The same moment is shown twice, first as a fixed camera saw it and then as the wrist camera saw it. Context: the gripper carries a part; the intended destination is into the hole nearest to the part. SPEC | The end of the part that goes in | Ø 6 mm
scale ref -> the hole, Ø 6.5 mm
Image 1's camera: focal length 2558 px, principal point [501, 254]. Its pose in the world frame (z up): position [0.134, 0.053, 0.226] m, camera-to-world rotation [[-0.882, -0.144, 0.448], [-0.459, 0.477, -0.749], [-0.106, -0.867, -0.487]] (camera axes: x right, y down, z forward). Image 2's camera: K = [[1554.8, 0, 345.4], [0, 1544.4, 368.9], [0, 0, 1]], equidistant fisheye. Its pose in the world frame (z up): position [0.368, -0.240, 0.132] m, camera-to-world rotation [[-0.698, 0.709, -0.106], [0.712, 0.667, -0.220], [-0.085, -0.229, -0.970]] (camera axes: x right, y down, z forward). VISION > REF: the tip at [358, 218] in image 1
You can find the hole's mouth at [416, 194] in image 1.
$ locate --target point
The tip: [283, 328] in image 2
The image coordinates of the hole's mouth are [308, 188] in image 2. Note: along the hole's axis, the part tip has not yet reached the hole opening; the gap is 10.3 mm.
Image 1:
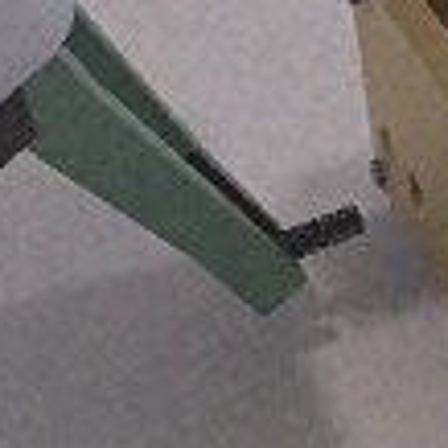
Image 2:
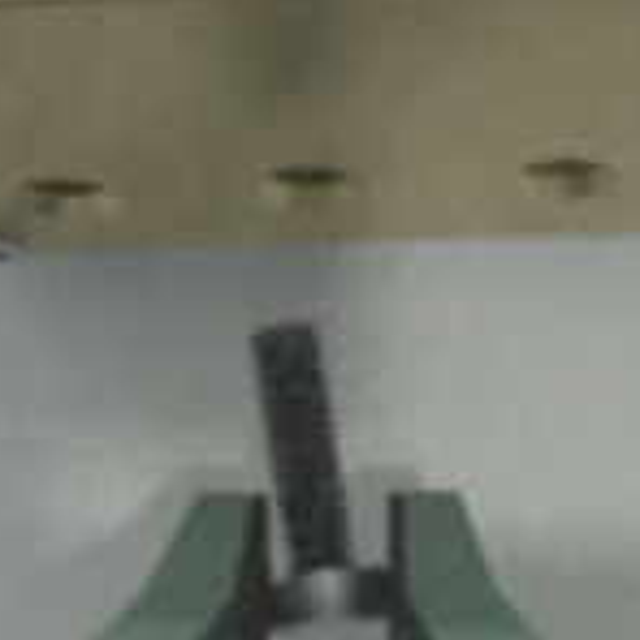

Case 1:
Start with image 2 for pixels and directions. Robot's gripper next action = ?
Swing the part's rear end 9° to the left and 3° nearer to the camera, pivoting on its tip. Move the part 2 mm to the right and 4 mm nearer to the camera. Then slide it straight in.
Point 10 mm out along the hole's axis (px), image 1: [361, 207]
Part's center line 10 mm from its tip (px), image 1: [306, 239]
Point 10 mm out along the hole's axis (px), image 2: [308, 313]
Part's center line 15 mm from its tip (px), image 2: [314, 519]
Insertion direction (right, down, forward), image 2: [-0.01, -0.97, 0.23]
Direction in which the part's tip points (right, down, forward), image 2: [-0.16, -0.97, 0.17]
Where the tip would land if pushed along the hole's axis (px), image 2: [283, 203]
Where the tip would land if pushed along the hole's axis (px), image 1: [415, 205]
